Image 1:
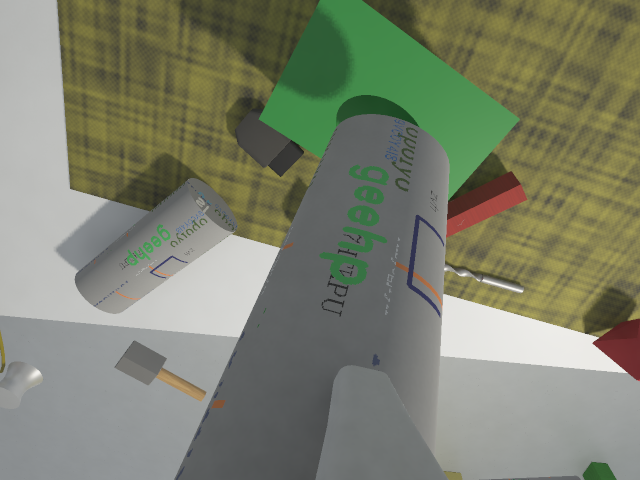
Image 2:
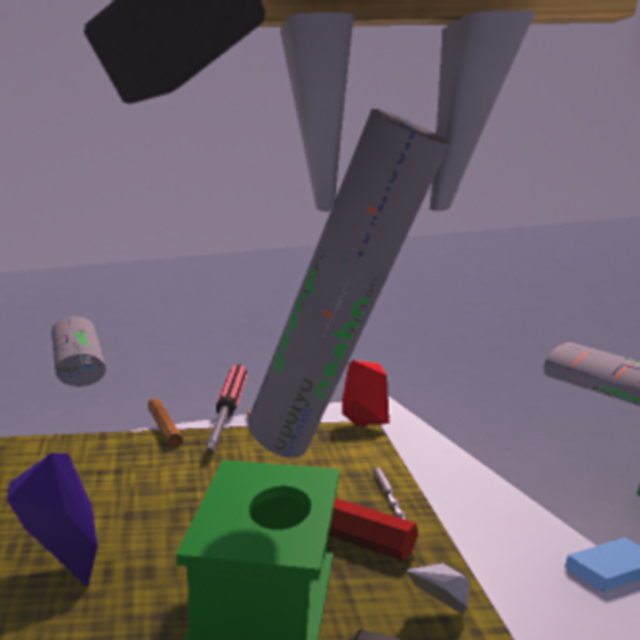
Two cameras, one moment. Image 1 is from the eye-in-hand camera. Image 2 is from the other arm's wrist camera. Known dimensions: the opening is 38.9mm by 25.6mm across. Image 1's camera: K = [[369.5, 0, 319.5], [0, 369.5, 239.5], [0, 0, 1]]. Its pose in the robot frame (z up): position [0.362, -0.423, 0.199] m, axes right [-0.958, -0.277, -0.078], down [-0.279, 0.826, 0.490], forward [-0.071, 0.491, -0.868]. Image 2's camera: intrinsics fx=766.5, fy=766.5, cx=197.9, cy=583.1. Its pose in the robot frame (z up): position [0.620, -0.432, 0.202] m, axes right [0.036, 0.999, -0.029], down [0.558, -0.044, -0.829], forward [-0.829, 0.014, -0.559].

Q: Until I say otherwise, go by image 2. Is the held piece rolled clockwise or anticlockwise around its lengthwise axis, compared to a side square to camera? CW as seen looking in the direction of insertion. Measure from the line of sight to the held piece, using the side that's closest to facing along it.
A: anticlockwise
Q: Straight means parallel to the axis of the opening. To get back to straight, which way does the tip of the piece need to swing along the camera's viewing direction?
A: Toward the camera
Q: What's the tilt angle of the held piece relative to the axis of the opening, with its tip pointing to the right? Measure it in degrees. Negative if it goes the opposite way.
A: -20
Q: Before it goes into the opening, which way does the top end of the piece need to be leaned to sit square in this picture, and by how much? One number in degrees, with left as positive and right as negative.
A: 20°
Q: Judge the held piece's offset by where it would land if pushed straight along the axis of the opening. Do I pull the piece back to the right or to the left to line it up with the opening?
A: right
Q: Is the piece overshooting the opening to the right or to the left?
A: left
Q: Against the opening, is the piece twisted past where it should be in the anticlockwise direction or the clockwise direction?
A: anticlockwise
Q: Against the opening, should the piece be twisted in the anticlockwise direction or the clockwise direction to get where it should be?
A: clockwise
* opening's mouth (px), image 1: (380, 135)
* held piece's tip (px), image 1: (389, 155)
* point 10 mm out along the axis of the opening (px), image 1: (382, 141)
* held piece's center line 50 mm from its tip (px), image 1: (360, 277)
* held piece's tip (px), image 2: (278, 432)
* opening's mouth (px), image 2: (280, 506)
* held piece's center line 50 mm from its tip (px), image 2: (330, 309)
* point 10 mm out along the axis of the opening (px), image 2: (281, 485)
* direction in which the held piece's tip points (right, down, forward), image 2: [-0.31, 0.74, 0.60]
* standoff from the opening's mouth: 32.9 mm
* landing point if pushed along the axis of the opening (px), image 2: (275, 506)
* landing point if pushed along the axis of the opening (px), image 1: (382, 130)
